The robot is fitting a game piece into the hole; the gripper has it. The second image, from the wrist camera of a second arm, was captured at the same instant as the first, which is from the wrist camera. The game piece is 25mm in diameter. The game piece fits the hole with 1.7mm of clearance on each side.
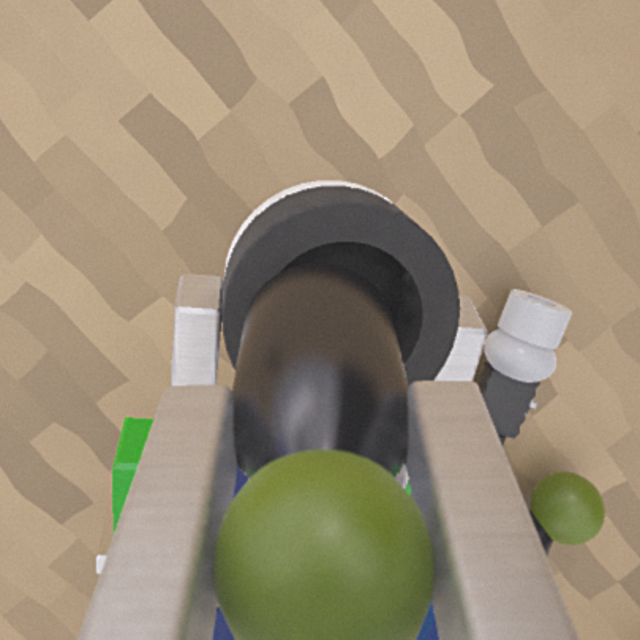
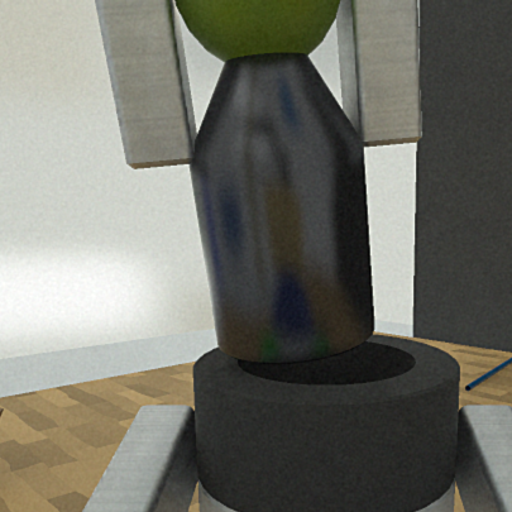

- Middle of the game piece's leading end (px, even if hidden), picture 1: [318, 330]
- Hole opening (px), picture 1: [342, 320]
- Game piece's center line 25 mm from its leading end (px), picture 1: [320, 418]
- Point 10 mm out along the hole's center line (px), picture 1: [351, 342]
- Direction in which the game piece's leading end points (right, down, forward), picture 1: [0.02, -0.41, 0.91]
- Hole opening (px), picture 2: [326, 358]
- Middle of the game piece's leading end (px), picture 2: [296, 333]
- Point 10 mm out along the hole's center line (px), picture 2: [326, 297]
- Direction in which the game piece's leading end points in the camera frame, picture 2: [0.09, 0.95, 0.31]
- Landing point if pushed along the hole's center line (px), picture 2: [297, 359]
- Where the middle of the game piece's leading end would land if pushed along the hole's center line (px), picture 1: [315, 321]
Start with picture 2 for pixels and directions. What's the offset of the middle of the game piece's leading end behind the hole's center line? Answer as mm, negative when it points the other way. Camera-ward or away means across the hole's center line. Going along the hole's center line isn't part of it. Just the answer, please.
-0.4
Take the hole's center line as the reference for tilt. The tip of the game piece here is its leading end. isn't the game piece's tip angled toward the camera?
no
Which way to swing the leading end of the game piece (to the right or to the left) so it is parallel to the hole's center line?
Left
